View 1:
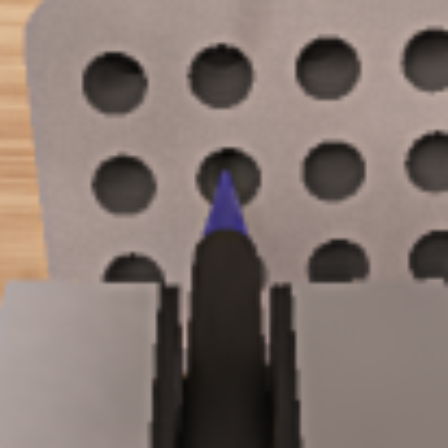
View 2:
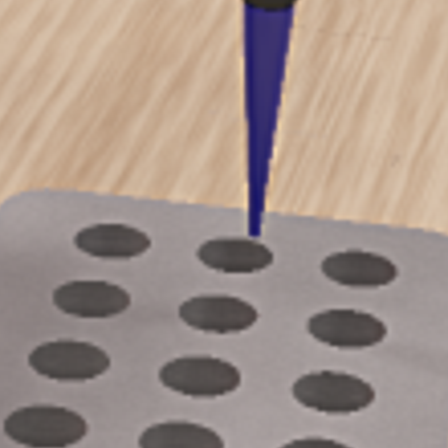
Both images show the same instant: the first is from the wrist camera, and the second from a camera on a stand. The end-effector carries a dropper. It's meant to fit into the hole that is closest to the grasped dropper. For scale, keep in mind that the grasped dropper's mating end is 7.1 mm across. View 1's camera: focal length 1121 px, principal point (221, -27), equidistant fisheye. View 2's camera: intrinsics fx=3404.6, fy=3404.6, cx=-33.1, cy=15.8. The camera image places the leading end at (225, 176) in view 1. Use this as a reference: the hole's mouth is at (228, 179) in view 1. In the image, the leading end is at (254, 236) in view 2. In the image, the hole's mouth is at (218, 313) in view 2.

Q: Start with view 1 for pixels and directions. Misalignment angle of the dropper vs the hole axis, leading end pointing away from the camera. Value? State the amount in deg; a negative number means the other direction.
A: 0

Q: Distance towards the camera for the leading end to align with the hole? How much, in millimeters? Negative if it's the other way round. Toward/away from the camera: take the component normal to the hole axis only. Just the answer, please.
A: -4.2

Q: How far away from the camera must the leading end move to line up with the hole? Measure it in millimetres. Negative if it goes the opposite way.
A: 4.2
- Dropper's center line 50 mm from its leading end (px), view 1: (225, 306)
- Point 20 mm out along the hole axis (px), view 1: (229, 218)
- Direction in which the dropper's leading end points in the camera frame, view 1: [0.00, -0.11, 0.99]
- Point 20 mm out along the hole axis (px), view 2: (225, 180)
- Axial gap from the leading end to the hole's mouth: 12.1 mm
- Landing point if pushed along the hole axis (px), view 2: (249, 316)
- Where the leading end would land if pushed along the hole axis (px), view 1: (225, 154)
